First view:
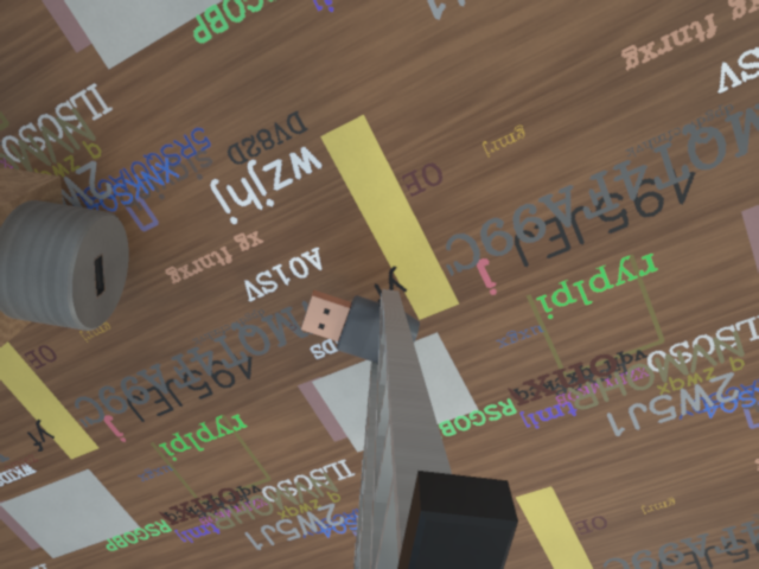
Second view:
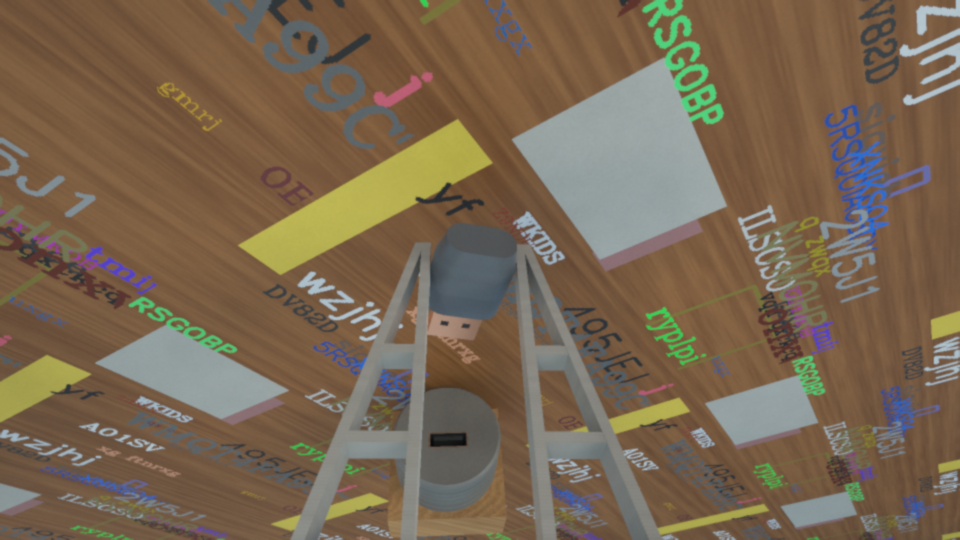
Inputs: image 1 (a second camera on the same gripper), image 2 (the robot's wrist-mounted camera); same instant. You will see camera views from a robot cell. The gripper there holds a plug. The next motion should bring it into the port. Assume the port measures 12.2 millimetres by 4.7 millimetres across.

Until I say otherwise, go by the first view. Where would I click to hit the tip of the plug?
[307, 309]
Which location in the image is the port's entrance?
[99, 276]
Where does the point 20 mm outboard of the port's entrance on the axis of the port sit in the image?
[165, 286]
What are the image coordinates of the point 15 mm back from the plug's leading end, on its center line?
[354, 325]
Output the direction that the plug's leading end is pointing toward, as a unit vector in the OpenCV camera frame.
[-0.94, -0.32, -0.09]
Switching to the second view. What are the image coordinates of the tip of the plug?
[450, 330]
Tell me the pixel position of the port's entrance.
[448, 439]
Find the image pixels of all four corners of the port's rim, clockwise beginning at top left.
[429, 433], [466, 432], [466, 446], [429, 447]
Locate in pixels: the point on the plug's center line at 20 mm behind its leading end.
[468, 279]
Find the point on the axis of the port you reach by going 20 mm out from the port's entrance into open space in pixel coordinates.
[449, 411]
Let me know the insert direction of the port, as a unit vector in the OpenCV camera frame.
[-0.05, 0.65, 0.76]
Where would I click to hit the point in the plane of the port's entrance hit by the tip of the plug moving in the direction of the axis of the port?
[448, 439]
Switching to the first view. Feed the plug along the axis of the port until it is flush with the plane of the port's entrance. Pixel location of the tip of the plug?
[99, 275]
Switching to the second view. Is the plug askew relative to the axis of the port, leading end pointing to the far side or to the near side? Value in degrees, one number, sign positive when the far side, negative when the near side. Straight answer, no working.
-1
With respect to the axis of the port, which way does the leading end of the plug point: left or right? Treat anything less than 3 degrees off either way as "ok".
Left
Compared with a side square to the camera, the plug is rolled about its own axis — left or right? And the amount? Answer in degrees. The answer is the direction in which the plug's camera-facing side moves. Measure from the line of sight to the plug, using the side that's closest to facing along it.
Right, 15 degrees
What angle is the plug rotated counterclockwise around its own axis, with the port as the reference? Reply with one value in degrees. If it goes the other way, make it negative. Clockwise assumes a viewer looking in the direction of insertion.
-2
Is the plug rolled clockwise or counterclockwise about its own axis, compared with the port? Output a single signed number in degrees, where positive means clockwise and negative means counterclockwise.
+2
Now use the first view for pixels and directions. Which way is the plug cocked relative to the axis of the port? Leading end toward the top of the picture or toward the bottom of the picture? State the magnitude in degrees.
Up, 9 degrees
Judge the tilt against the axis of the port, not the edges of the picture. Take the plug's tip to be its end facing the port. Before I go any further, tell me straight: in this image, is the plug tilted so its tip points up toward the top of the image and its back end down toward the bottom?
Yes
